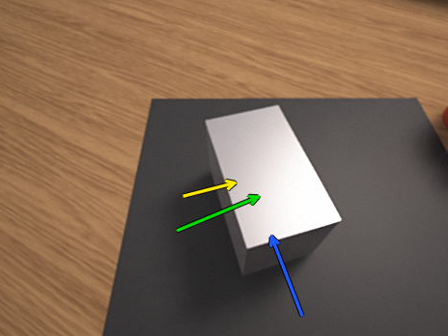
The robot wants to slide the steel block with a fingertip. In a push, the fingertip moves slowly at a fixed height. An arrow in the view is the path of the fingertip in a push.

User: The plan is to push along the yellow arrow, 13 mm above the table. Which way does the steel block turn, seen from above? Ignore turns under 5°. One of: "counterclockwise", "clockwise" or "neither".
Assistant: clockwise
